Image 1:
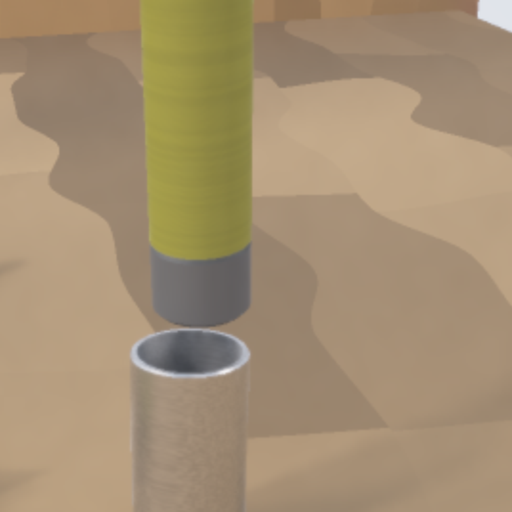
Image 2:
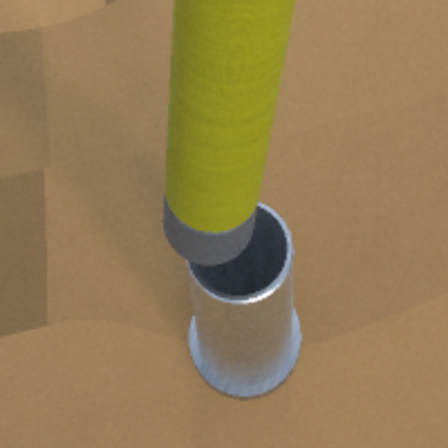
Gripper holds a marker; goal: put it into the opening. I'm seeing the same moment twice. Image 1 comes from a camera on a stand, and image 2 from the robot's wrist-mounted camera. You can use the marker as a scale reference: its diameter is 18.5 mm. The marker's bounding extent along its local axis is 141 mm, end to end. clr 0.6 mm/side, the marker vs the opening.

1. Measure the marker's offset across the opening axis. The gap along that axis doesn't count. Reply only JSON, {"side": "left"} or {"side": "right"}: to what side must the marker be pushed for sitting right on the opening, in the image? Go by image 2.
{"side": "right"}
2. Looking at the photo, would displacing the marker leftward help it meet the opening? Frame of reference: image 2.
No
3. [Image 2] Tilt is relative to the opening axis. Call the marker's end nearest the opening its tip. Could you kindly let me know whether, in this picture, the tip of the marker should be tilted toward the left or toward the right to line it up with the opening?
The tip should be tilted toward the right.
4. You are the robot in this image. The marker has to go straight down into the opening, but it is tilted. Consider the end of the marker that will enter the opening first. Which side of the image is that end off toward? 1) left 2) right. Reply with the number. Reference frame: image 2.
1
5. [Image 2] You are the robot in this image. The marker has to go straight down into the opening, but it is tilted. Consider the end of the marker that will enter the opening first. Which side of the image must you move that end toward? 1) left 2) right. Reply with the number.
2
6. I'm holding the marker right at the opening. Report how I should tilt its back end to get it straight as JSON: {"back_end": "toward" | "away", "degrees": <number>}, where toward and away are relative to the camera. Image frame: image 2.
{"back_end": "away", "degrees": 2}
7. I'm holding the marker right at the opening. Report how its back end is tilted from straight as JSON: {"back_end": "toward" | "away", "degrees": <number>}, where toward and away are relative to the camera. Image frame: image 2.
{"back_end": "toward", "degrees": 2}
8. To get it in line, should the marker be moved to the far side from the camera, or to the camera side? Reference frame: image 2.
To the camera side, 2.6 mm.
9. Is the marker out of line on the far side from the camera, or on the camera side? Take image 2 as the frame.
On the far side from the camera, 2.6 mm.
